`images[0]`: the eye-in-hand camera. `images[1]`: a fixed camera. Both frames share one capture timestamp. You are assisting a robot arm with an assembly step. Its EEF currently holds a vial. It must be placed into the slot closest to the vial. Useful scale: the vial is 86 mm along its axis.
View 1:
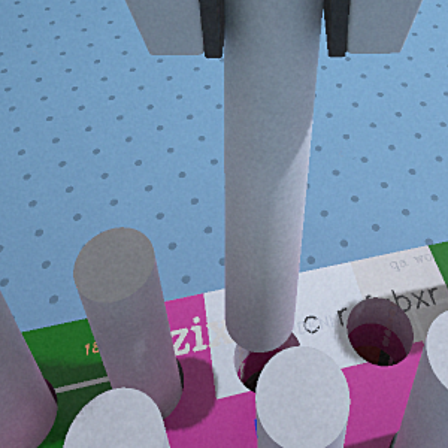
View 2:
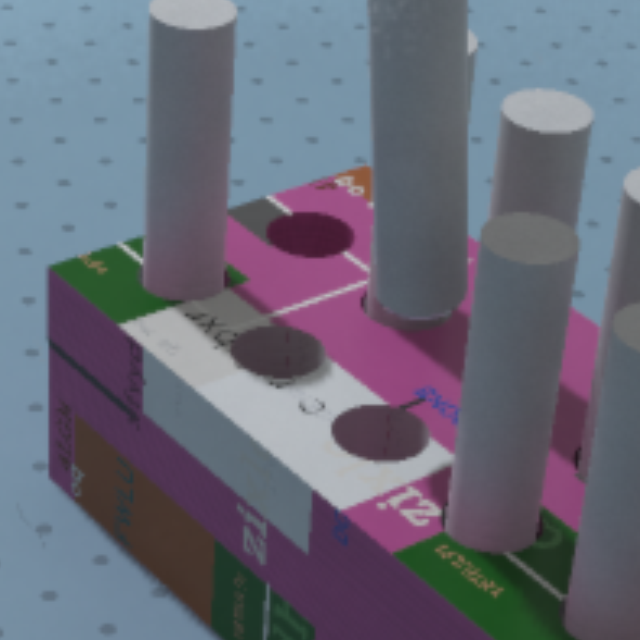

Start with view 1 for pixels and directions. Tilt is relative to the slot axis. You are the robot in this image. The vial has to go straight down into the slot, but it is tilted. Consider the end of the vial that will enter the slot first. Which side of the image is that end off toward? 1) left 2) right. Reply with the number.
1

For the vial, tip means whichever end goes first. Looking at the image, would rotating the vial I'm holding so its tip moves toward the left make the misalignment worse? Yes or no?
Yes

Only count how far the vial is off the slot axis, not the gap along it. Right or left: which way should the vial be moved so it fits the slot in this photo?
right

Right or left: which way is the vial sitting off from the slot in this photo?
left

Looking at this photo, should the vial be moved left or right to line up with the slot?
It should be moved right.

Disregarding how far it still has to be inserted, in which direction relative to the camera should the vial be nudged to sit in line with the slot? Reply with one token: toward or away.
away

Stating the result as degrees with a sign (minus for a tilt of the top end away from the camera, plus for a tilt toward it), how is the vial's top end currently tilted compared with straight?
-5°

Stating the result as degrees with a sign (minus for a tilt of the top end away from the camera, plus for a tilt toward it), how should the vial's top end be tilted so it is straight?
+5°

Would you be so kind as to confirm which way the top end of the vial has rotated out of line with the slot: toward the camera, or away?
Away
